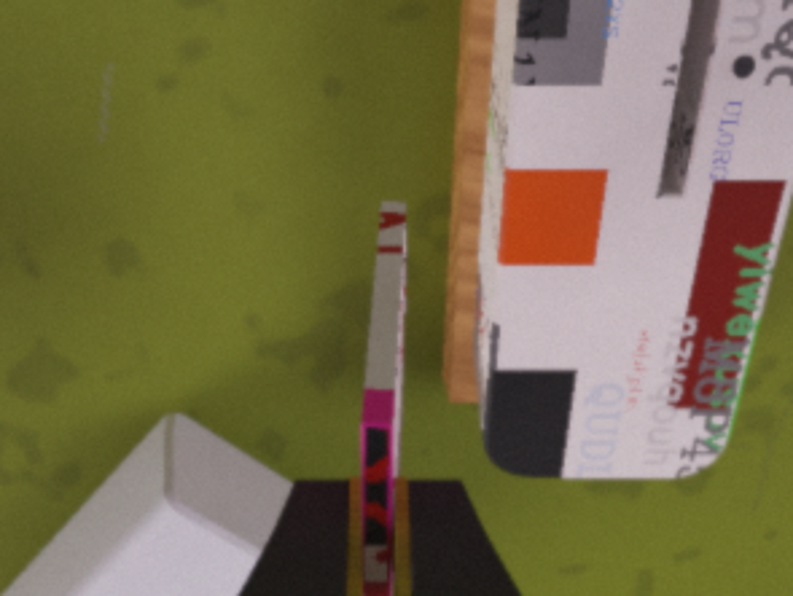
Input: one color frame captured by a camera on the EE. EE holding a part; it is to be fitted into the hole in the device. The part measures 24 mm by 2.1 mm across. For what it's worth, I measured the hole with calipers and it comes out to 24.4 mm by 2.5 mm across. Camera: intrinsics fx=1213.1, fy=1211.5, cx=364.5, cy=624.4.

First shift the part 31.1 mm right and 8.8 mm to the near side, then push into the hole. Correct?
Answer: No. Tilt the part's rear end 3° right, pivoting on its leading end. Then make that move, and guide it straight in.
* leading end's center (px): x=392, y=325
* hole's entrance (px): x=694, y=65
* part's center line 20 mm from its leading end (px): x=382, y=459
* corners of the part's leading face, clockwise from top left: x=381, y=200, x=406, y=201, x=401, y=432, x=379, y=432
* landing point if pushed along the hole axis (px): x=390, y=248
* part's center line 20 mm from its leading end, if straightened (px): x=395, y=458
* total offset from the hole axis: 32.3 mm
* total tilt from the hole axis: 3°
